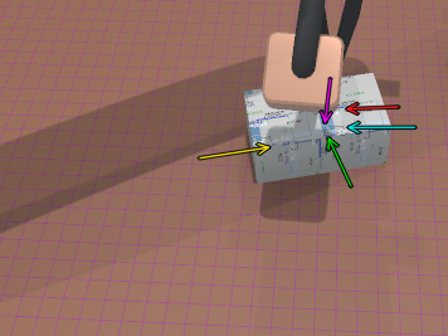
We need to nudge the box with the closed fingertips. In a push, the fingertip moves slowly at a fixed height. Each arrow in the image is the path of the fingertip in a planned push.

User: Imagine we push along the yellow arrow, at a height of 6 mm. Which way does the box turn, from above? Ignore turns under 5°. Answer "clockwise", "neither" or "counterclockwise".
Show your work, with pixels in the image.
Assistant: The push goes from (199, 158) to (268, 147).
In the image, it goes mostly right.
The center of mass is at (315, 127). Projected to the push's height, it's at (315, 140).
The push's line passes through the center of mass.
Pushing right, through the center of mass, slides it with almost no turn.
Answer: neither
